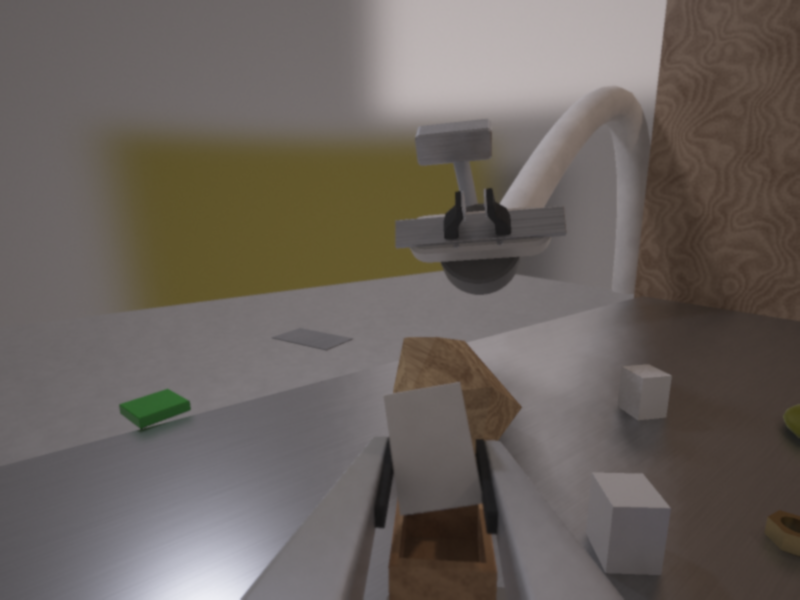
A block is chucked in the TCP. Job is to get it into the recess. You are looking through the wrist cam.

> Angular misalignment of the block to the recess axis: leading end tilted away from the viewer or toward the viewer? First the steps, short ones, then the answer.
If it were straight, the block would be seen about 52° from end-on
It's seen about 81° from end-on
Its rear end leans 81 - 52 = 29° away from the viewer, so its leading end points toward the viewer
=> Toward
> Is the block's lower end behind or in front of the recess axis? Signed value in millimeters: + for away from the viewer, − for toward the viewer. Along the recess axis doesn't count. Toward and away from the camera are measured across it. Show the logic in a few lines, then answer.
Leading end at (443, 502), recess at (441, 528)
Gap along the axis ≈ 7.0 mm
Pushed straight in, it lands at (442, 524)
Its miss has a component of 4.0 px away from the viewer
Scale that way ≈ 2.69 px/mm
Offset = 4.0 / 2.69 = 1.5 mm
=> 1.5
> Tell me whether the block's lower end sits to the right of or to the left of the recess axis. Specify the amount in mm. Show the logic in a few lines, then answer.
Leading end at (443, 502), recess at (441, 528)
Gap along the axis ≈ 7.0 mm
Pushed straight in, it lands at (442, 524)
Its miss has a component of 0.9 px to the right
Scale that way ≈ 3.71 px/mm
Offset = 0.9 / 3.71 = 0.2 mm
=> 0.2 mm right
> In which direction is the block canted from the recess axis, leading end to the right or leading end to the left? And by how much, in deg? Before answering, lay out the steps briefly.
Leading end at (443, 502)
20 mm back along its center line: (430, 425)
If it were straight, that would be at (443, 434)
The difference has a component of 14.5 px to the left
At about 3.7 px/mm, that's 14.5 / 3.7 = 3.9 mm
Its rear end leans asin(3.9 / 20) = 11° that way, so its leading end points to the right
=> 11° right
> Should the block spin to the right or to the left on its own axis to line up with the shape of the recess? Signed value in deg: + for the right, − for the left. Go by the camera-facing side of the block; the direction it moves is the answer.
0
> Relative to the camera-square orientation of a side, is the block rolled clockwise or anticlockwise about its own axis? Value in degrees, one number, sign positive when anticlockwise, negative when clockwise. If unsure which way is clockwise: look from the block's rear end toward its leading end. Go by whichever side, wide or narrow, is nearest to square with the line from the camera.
-4
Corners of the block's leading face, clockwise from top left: (409, 501), (479, 490), (483, 503), (400, 515)
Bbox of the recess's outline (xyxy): [398, 499, 486, 563]
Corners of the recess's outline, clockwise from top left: (405, 499), (478, 503), (486, 563), (398, 557)
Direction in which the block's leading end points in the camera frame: [0.15, 0.94, -0.29]
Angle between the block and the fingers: 118°
